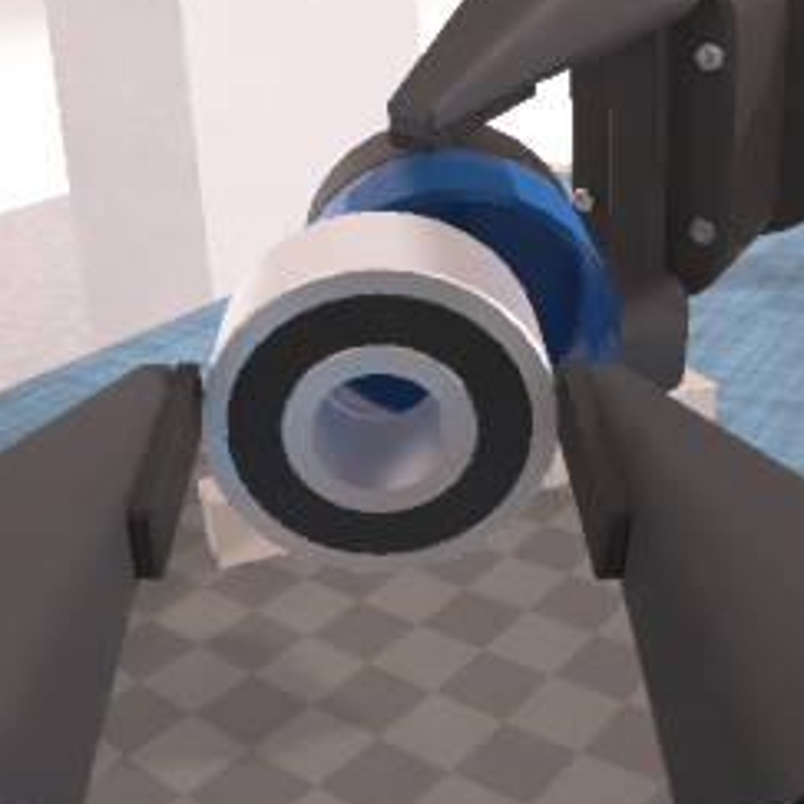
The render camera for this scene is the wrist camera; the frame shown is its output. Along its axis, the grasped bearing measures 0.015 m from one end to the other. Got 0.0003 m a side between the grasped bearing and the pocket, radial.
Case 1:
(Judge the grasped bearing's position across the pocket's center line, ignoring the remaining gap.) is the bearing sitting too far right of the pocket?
no
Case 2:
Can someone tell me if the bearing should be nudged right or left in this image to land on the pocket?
It should be nudged right.
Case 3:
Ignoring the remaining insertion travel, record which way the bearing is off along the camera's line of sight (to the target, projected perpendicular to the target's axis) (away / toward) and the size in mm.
Toward, 4.8 mm
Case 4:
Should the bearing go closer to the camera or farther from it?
Farther
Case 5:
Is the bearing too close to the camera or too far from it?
Too close
